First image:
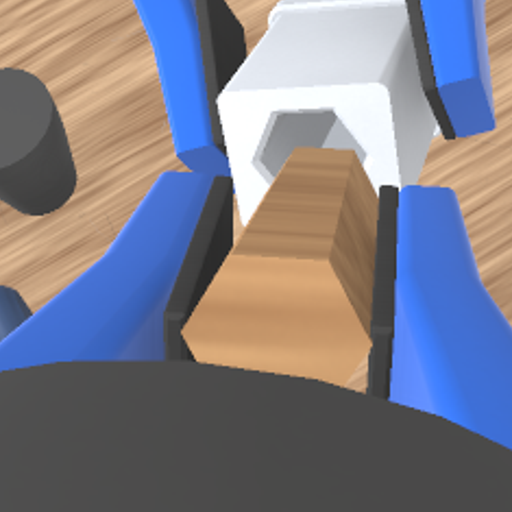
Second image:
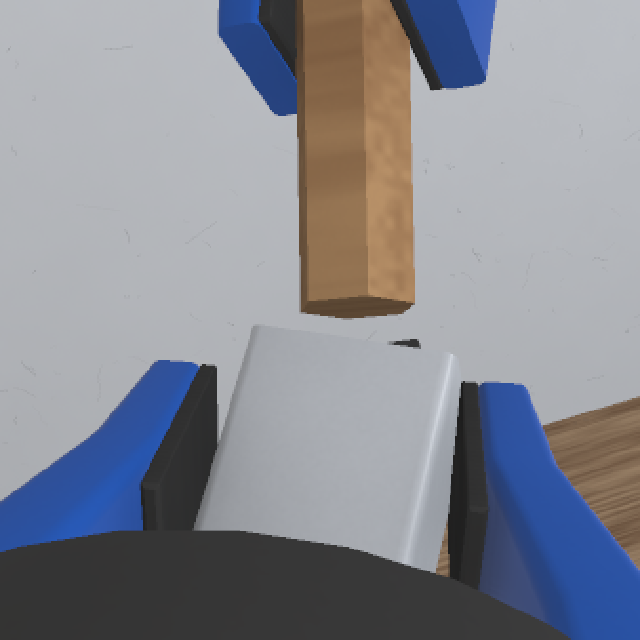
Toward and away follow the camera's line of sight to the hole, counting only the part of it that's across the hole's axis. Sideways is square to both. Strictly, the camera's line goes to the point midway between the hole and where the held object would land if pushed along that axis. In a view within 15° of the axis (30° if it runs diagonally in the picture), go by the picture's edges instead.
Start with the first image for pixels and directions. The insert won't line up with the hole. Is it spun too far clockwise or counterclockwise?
It's spun 9° too far clockwise.

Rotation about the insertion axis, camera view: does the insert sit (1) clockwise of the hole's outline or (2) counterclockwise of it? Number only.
1

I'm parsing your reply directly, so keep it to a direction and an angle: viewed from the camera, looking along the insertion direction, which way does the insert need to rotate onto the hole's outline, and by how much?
counterclockwise 9°

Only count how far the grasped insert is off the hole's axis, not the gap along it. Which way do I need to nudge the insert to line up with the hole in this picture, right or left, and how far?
Left, 4.1 mm

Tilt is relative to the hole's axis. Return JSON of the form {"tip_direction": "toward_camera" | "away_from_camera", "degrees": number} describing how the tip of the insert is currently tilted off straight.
{"tip_direction": "away_from_camera", "degrees": 20}

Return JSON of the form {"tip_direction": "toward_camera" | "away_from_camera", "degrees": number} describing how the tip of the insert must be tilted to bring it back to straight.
{"tip_direction": "toward_camera", "degrees": 20}
